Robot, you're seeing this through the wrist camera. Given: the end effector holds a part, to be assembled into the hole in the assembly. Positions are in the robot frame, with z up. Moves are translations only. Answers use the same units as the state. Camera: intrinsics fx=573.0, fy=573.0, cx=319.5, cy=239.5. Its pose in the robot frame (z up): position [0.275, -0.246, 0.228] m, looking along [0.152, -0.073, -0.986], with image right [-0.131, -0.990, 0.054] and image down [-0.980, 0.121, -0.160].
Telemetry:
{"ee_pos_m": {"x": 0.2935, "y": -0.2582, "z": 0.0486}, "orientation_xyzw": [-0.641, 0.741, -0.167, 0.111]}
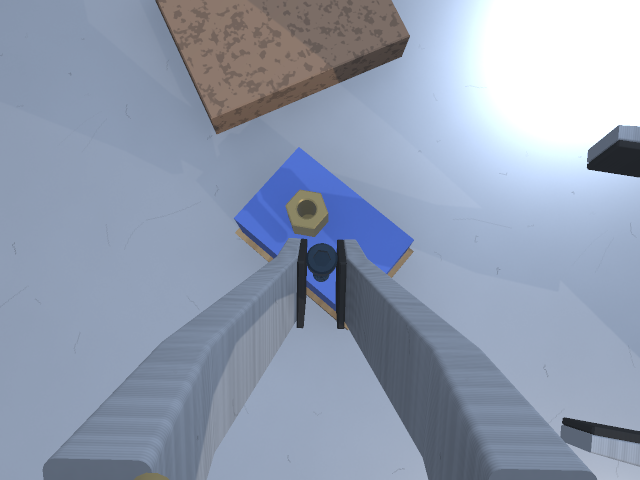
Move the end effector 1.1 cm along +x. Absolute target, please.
{"x": 0.3045, "y": -0.2582, "z": 0.0486}
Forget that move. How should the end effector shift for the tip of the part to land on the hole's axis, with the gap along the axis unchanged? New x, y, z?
{"x": 0.3189, "y": -0.2562, "z": 0.0468}
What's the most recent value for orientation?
[-0.641, 0.741, -0.167, 0.111]
